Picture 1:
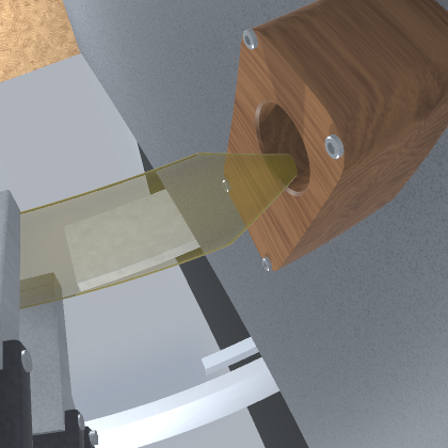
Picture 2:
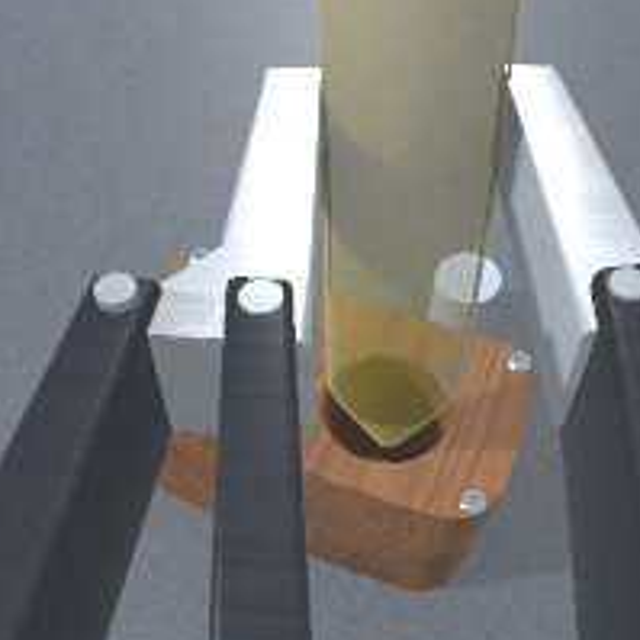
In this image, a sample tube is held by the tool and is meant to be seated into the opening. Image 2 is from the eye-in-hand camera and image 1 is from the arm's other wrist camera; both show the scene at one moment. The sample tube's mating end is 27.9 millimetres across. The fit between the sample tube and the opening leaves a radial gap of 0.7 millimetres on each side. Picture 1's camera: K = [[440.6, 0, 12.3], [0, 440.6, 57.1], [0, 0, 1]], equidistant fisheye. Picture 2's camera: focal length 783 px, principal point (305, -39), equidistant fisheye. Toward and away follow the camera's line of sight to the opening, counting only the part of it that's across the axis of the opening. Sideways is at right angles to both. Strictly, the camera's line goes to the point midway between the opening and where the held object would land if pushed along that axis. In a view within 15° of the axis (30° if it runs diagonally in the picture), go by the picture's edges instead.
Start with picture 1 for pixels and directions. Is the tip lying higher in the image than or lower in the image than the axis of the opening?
Lower
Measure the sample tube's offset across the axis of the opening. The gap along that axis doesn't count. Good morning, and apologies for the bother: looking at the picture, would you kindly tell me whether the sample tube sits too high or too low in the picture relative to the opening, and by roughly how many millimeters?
Too low, by 5.9 mm
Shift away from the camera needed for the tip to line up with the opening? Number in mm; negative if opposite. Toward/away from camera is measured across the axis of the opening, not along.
5.4
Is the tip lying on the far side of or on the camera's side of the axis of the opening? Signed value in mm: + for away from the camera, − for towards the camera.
-5.4
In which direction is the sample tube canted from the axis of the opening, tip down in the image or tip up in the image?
Down
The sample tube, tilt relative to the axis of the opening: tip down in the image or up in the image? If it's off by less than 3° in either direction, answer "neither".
neither
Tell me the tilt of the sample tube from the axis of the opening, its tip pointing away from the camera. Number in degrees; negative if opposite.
-5
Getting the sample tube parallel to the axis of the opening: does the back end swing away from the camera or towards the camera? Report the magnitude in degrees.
Towards, 5°
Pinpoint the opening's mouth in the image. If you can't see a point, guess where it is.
(280, 148)
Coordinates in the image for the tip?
(291, 165)
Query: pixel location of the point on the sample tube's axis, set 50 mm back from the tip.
(129, 229)
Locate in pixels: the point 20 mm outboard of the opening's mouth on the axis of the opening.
(224, 175)
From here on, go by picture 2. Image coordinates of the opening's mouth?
(388, 407)
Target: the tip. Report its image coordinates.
(388, 434)
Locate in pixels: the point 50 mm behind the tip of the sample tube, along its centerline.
(401, 291)
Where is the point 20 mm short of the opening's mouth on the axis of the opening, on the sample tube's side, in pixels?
(396, 364)
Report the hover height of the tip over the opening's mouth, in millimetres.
1.4 mm
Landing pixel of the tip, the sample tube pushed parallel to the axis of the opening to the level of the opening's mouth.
(388, 436)
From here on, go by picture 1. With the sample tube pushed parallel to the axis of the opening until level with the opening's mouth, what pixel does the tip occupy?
(295, 163)
